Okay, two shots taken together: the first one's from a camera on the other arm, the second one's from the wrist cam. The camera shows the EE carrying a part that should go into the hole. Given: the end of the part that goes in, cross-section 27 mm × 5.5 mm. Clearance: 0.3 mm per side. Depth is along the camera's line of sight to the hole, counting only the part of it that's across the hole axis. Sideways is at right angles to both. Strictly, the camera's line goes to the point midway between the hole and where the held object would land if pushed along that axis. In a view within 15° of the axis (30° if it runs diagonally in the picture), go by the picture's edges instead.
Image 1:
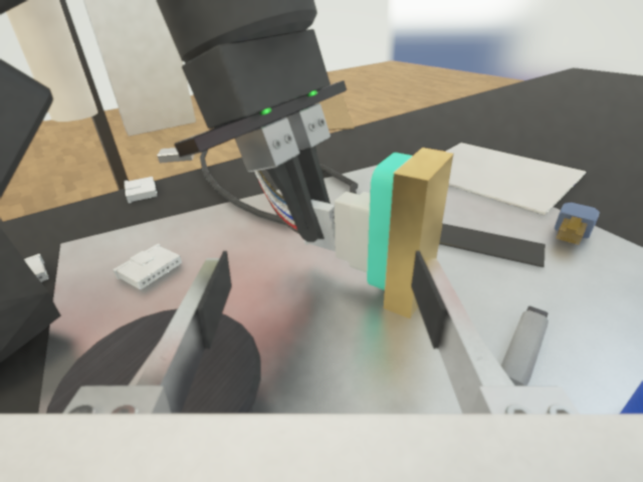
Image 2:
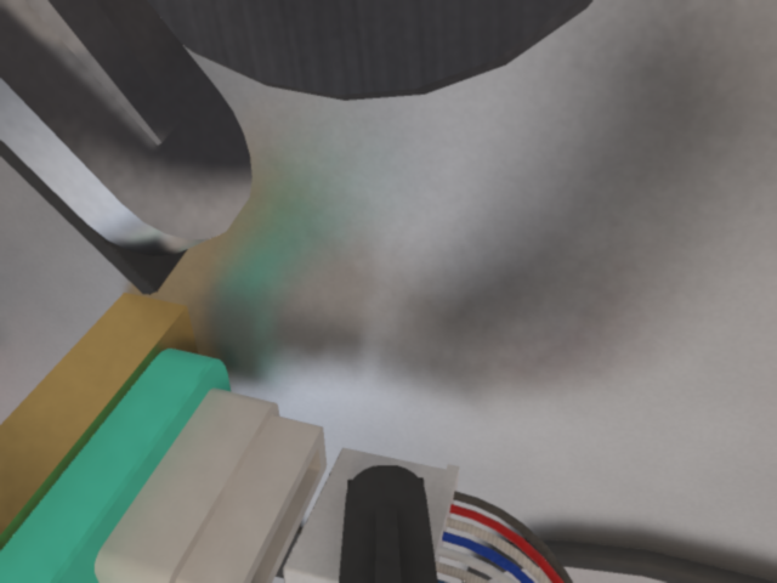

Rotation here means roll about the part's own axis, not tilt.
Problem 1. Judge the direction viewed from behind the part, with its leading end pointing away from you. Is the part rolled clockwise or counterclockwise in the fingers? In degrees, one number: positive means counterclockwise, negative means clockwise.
-9.5
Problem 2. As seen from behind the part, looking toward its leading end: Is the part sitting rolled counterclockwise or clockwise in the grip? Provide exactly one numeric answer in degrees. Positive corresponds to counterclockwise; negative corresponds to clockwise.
-9.5
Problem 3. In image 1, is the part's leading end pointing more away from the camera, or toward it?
Toward
